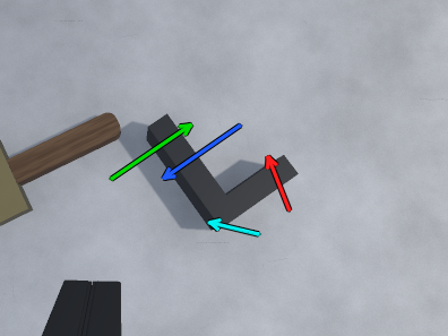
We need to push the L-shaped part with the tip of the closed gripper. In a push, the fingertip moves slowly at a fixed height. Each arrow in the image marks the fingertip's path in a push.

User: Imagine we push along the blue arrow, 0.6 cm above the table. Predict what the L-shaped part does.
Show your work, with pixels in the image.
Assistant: The push goes from (239, 125) to (164, 177).
In the image, it goes mostly left.
The center of mass is at (213, 179).
The push's line passes above the center of mass.
Pushing left, above the center of mass, turns it counterclockwise.
Answer: It slides, and turns counterclockwise by about 20° (seen from above).
